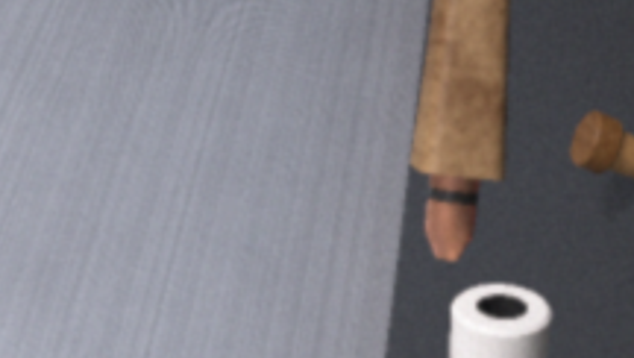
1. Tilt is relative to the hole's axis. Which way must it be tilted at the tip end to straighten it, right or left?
right
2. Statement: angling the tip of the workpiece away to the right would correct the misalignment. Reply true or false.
true
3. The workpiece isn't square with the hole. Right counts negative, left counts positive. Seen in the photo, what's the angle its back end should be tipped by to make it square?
4°
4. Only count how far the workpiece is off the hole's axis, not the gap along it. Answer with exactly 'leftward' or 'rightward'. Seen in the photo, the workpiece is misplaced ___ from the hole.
leftward
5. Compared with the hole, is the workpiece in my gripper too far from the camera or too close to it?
It's too far from the camera.
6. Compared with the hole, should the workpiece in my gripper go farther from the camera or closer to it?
It should go closer to the camera.
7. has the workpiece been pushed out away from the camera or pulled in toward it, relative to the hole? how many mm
pushed out away from the camera, 5.3 mm
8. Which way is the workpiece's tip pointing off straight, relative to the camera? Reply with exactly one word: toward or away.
toward
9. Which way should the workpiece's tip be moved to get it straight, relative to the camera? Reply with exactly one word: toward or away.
away
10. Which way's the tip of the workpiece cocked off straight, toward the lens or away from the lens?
Toward
